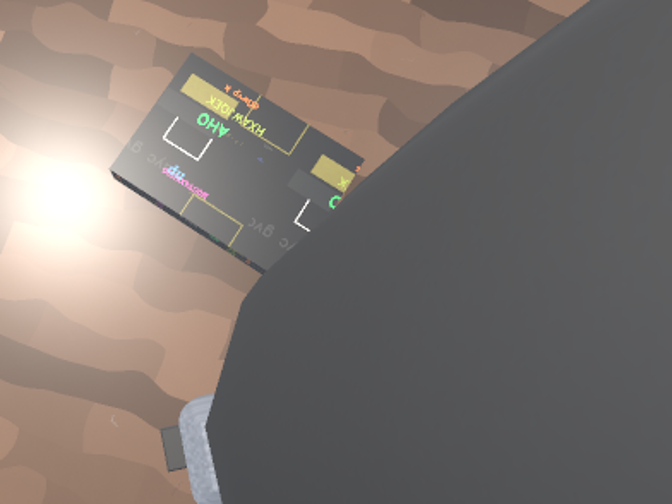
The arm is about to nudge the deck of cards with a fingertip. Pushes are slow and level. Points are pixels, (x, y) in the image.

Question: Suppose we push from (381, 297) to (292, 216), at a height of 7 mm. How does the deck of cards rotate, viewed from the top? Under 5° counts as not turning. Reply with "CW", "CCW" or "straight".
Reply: straight
